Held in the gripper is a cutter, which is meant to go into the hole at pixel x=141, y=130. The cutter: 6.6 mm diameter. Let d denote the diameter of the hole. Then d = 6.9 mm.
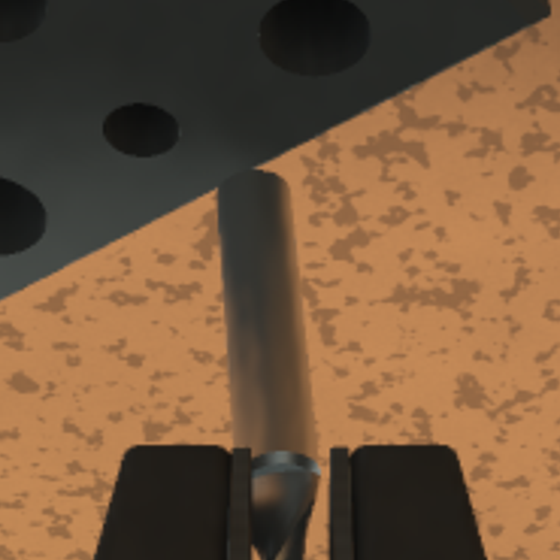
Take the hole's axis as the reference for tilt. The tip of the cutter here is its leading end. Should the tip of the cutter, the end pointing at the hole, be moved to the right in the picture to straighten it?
Yes
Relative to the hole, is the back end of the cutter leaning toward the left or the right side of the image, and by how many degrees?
Toward the right side, 5 degrees
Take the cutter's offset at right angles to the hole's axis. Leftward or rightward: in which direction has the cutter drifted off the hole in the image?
Rightward
